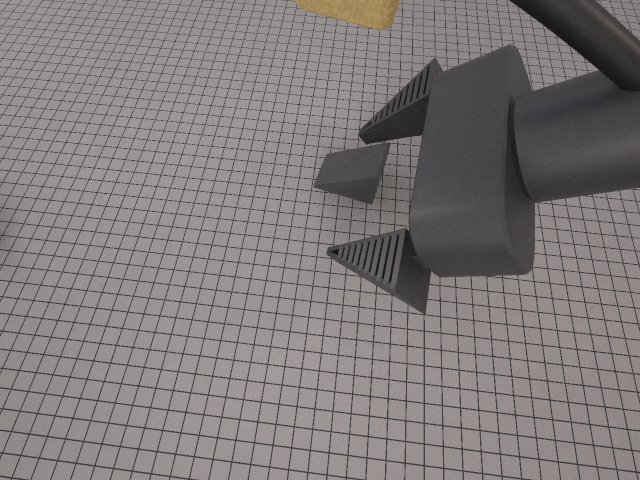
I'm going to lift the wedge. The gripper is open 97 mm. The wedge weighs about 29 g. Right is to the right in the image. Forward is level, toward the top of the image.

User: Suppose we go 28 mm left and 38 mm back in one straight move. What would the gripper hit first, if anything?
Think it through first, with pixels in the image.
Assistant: Path of the gripper's tip: [348, 191] to [309, 238]
Height above the table: 21 mm to 21 mm
After 9 mm, a finger hits the wedge at [356, 148].
Answer: The wedge
